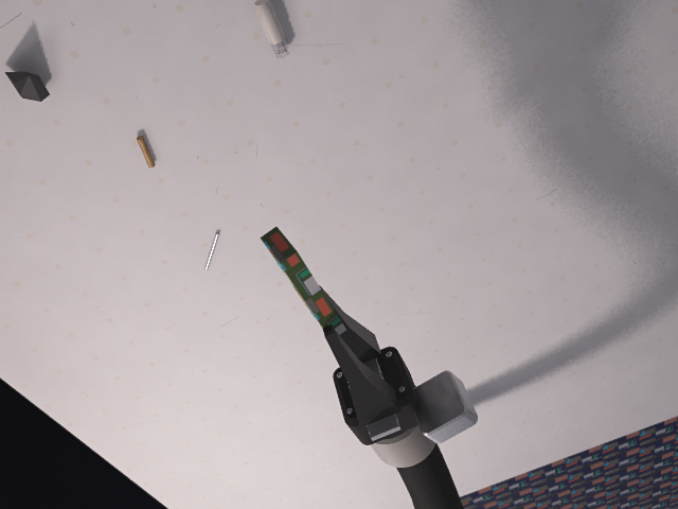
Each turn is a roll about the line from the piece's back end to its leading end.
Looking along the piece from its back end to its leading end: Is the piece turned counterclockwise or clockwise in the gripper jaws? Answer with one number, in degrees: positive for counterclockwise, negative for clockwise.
-17
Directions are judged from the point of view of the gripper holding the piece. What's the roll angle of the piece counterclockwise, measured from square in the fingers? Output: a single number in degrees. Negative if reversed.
-17
